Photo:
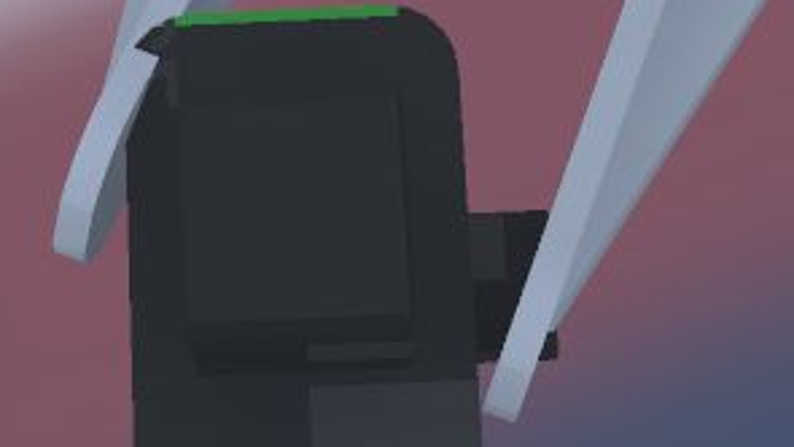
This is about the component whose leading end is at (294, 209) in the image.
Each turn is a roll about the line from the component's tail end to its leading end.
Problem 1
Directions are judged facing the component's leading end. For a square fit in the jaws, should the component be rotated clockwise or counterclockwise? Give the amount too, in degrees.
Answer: clockwise, 23°
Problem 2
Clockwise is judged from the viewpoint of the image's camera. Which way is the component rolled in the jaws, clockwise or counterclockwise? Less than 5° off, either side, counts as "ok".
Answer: counterclockwise
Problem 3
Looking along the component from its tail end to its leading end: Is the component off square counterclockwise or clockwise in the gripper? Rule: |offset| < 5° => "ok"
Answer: clockwise
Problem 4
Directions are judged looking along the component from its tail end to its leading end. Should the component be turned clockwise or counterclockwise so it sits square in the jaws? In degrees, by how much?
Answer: counterclockwise, 23°
